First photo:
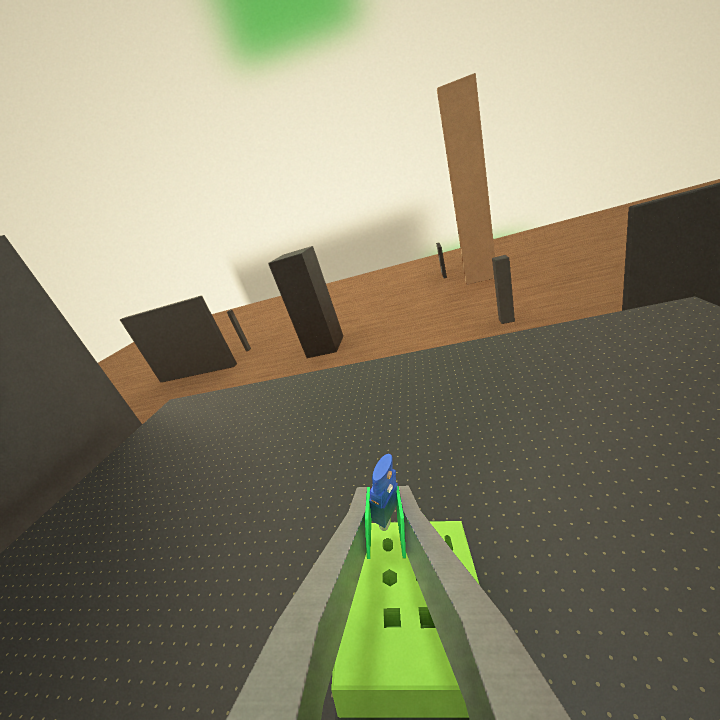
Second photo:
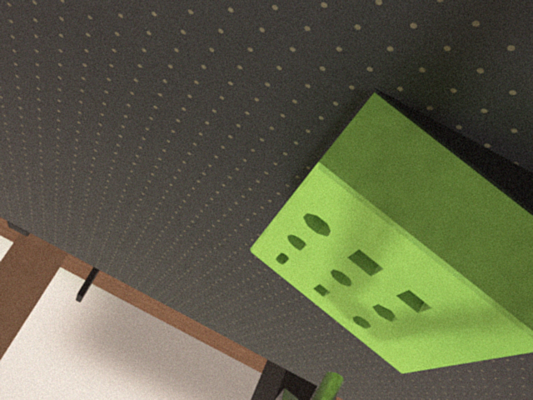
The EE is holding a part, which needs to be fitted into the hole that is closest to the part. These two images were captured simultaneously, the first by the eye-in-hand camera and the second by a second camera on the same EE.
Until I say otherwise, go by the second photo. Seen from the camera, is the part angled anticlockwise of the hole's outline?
No
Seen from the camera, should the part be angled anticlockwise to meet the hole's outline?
Yes
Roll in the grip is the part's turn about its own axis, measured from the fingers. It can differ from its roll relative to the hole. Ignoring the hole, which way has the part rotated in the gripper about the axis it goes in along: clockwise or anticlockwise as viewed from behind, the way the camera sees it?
clockwise
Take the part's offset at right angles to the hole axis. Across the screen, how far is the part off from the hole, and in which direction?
1.9 mm to the right
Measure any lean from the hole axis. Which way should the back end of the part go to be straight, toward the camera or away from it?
Away from the camera, by 14.3°.
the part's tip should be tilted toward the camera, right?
yes
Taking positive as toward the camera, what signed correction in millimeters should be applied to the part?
-2.9 mm
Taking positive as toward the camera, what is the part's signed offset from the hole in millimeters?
+2.9 mm
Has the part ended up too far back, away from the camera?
No
